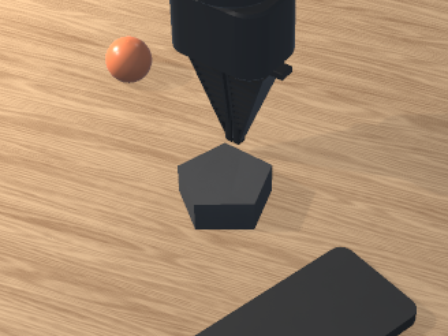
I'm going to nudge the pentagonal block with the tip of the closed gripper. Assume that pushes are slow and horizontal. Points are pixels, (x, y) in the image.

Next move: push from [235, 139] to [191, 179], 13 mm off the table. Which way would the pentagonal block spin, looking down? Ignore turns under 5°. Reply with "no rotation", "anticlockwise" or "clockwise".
anticlockwise
